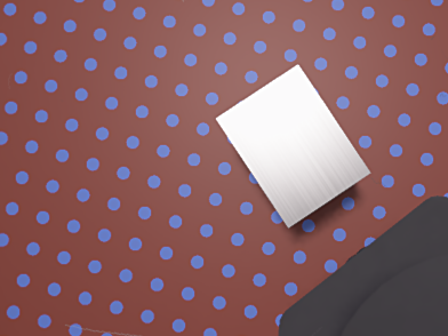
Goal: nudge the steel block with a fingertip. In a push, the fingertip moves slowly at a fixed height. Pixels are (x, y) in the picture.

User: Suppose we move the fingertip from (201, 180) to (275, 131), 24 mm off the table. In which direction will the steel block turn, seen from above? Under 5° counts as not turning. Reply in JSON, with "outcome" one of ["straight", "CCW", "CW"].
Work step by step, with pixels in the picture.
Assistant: In the picture, it goes mostly right.
The center of mass is at (293, 149).
The push's line passes above the center of mass.
Pushing right, above the center of mass, turns it clockwise.
Answer: {"outcome": "CW"}
